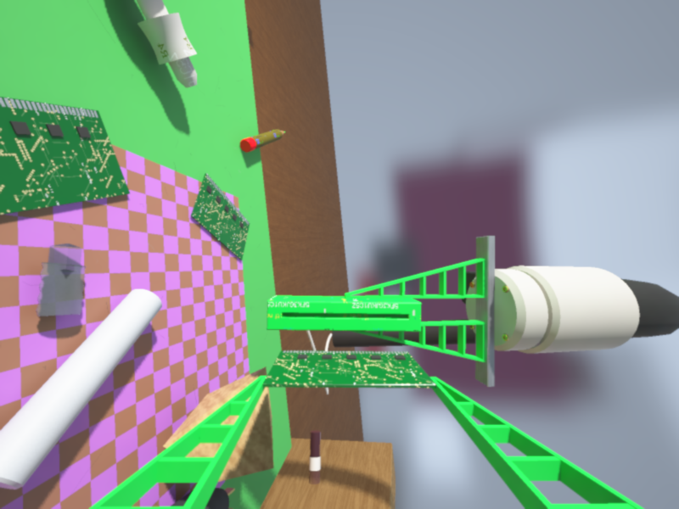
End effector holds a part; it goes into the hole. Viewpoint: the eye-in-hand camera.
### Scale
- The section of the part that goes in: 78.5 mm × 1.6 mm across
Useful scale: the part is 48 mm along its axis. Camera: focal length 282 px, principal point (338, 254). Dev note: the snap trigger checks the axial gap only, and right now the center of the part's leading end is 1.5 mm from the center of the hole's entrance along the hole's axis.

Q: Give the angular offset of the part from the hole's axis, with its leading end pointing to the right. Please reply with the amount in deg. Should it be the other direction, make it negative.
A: 0
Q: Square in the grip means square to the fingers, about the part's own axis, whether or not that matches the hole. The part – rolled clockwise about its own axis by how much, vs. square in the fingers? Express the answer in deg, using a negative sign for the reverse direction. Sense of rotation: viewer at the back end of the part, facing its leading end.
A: 0
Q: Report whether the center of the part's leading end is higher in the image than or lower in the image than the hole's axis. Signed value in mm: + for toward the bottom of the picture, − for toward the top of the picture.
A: +22.1
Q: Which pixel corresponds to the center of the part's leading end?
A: (344, 352)
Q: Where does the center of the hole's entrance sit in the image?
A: (345, 315)
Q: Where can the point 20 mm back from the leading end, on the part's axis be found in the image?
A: (346, 364)
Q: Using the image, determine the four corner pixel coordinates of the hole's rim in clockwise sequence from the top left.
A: (282, 312), (408, 314), (408, 319), (282, 317)
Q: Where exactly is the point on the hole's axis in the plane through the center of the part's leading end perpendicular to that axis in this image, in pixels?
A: (345, 316)
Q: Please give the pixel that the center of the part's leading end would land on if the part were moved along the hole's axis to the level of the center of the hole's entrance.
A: (344, 351)
